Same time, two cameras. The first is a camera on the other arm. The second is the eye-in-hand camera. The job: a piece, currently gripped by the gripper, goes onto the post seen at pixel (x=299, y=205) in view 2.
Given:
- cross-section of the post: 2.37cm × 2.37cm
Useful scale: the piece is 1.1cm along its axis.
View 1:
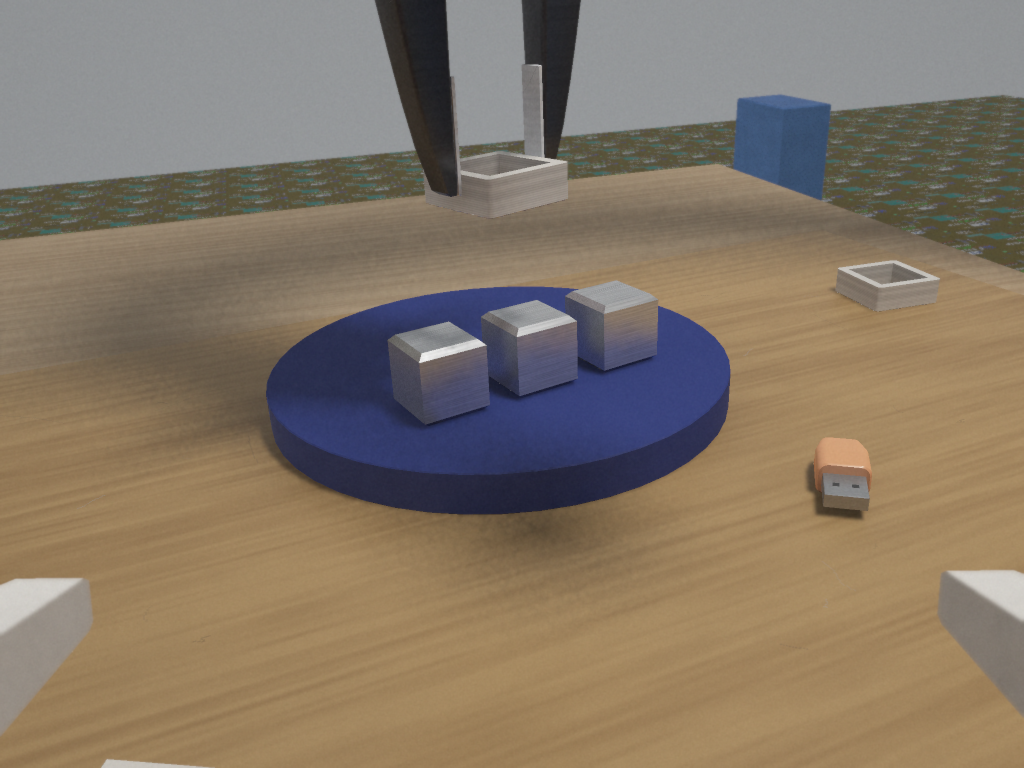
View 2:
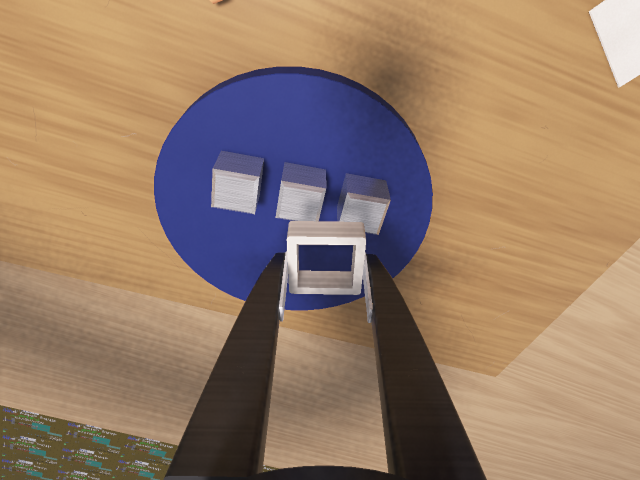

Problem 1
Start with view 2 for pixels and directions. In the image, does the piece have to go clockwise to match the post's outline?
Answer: Yes.

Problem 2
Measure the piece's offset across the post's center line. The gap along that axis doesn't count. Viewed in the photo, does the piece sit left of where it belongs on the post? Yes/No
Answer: No

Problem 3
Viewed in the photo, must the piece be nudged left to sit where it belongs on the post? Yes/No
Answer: Yes

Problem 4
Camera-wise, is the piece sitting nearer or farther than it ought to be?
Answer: nearer

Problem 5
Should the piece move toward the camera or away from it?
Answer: away
